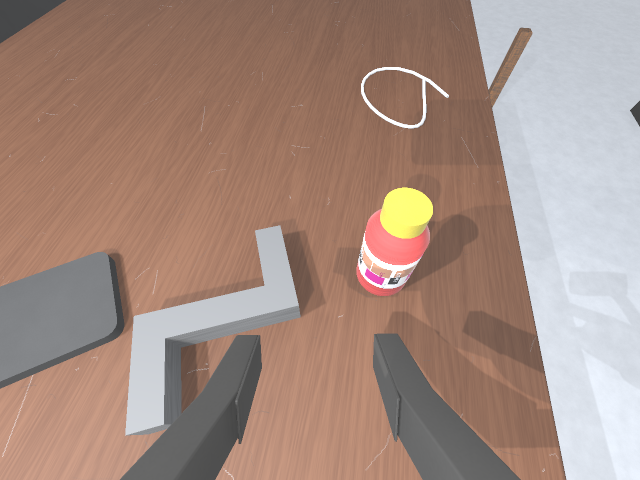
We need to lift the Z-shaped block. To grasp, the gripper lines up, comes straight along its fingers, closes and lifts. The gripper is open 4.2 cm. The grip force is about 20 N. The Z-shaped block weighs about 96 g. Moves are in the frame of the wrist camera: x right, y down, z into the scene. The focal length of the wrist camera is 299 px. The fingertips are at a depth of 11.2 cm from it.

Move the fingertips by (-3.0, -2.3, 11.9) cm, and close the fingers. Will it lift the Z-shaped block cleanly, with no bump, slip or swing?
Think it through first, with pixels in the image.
Open fingertips: (253, 264) and (307, 263)
Their height above the table: 1.5 cm
Way in: clear.
The fingers overlap it by 2.2 cm from their tips.
Width at the pads: 2.5 cm
Once gripped, the pads press on it head-on.
Weight: about 96 g
Center of mass: (222, 316)
The pads can hold that.
Answer: Yes
